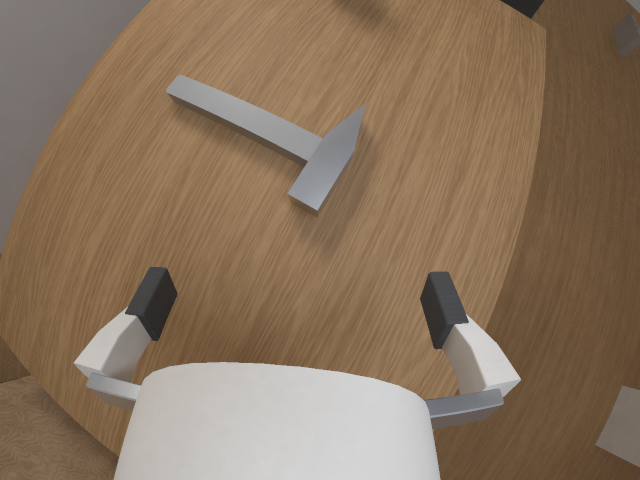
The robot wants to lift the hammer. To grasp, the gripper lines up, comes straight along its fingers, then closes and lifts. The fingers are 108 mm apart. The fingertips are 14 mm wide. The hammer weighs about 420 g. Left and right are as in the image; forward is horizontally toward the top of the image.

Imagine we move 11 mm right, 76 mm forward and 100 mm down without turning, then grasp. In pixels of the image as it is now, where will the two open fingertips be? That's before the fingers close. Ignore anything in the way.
(251, 184) and (389, 186)

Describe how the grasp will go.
It's held firmly, and lifts cleanly.
